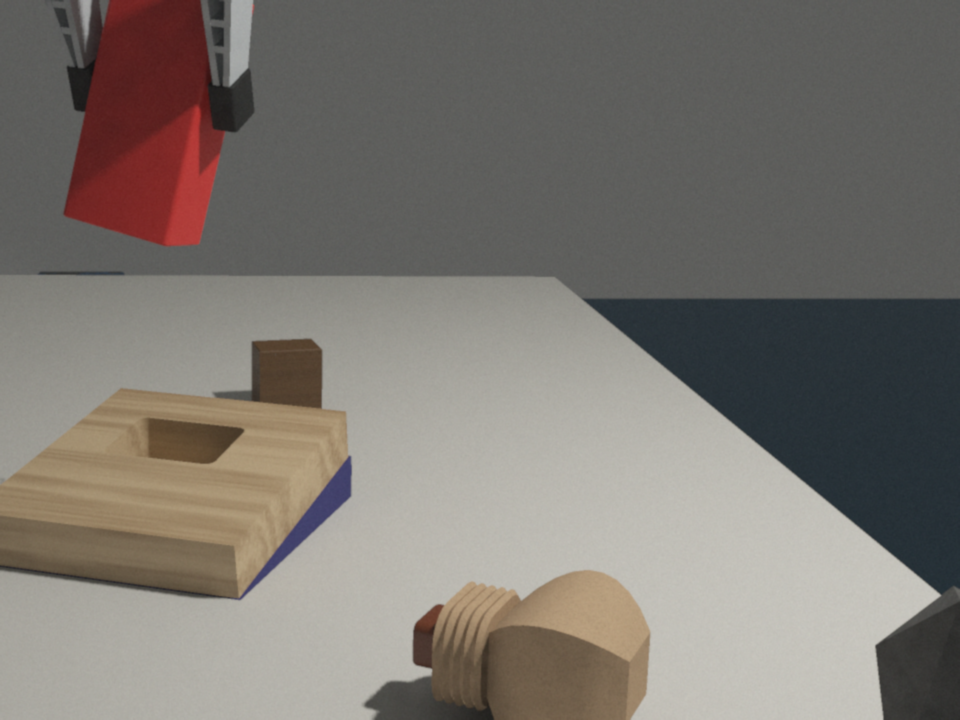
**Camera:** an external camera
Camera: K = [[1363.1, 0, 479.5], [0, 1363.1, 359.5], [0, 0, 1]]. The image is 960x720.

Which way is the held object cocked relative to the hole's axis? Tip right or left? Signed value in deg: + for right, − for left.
-18
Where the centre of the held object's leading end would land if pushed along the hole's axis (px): (154, 434)
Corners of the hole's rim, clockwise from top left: (100, 452), (141, 416), (247, 428), (212, 465)
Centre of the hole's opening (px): (175, 440)
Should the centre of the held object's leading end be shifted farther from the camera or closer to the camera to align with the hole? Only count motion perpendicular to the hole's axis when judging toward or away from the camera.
Closer
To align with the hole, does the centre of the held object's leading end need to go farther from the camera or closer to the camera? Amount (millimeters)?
Closer, 7 mm
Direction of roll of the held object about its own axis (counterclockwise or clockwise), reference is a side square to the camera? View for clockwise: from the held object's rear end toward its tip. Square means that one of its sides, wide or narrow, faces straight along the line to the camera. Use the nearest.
Clockwise
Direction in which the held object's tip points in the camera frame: [-0.26, 0.95, 0.16]
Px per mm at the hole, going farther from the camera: 1.2
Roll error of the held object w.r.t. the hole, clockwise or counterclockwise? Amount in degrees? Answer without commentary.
0°
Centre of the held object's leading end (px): (132, 230)
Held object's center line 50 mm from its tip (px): (164, 85)
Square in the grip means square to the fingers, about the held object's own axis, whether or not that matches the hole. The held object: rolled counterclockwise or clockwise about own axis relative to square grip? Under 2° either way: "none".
none
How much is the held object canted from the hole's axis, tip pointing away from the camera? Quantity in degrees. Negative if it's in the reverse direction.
-9
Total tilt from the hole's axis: 20°
